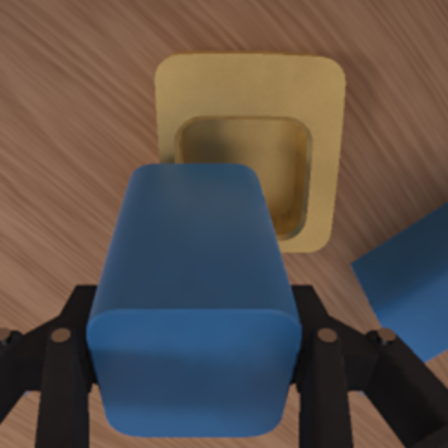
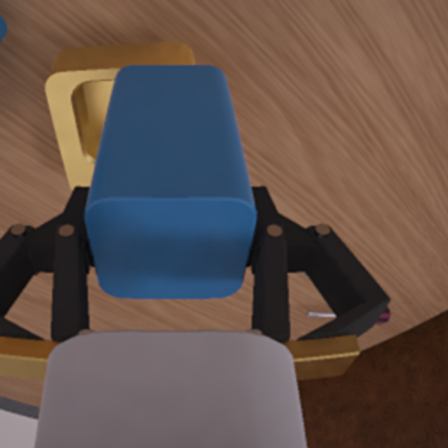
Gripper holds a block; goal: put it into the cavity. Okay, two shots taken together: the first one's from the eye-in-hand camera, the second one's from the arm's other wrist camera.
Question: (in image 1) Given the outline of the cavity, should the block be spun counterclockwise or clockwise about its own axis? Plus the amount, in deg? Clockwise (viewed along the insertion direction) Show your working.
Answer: Across its tip, its midline runs from [133, 221] to [254, 221]
Matched to the cavity, that would run from [134, 222] to [254, 219]
So it's rolled about 2° clockwise
=> 2° counterclockwise
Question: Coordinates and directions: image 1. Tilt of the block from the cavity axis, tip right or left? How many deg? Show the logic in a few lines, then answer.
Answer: Tip at [194, 220]
50 mm back along its center line: [194, 307]
If it were straight, that would be at [188, 297]
The difference has a component of 4.0 px right
At about 3.58 px/mm, that's 4.0 / 3.58 = 1.1 mm
Its back end leans asin(1.1 / 50) = 1° that way, so its tip points left
=> 1° left
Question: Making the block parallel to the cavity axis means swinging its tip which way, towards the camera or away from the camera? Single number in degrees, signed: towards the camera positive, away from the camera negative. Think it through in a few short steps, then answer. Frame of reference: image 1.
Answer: Tip at [194, 220]
50 mm back along its center line: [194, 307]
If it were straight, that would be at [188, 297]
The difference has a component of 11.3 px away from the camera
At about 2.93 px/mm, that's 11.3 / 2.93 = 3.9 mm
Its back end leans asin(3.9 / 50) = 4° that way, so its tip points towards the camera
=> -4
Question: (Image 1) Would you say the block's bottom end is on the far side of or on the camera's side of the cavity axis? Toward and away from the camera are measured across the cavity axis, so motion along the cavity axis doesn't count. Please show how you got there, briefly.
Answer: Image 1: tip at [194, 220], cavity at [243, 181]
Image 2: tip at [170, 112], cavity at [130, 125]
Let g be the gap along the axis, d the offset away from image 1's camera, and s the offset to the right in image 1
s ≈ -19.4 mm
In image 1 it looks 10.4 mm out along the axis: 0.35 g + 0.92 d + 0.16 s = 10.4
In image 2 it looks -6.6 mm out along the axis: 0.62 g - 0.77 d + 0.15 s = -6.6
Solving: g = 8.3 mm, d = 11.5 mm
=> far side
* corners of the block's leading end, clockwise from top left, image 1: [129, 165], [258, 165], [250, 269], [138, 269]
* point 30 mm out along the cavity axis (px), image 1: [250, 213]
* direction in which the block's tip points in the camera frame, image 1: [0.00, -0.63, 0.77]
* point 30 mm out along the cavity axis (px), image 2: [127, 169]
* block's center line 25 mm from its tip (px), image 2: [170, 147]
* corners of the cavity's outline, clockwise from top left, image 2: [71, 85], [180, 79], [181, 160], [88, 164]
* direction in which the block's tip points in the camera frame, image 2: [0.00, -0.62, 0.78]
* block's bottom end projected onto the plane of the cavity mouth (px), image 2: [169, 101]
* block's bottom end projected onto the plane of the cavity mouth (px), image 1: [194, 211]
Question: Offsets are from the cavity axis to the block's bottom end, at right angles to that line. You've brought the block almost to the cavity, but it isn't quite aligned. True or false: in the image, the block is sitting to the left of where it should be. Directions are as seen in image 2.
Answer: False
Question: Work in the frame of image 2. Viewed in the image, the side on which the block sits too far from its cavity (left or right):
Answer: Right
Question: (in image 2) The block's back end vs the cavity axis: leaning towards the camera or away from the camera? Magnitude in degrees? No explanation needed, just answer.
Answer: 4° towards
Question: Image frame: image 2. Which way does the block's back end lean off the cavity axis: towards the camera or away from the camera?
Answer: towards
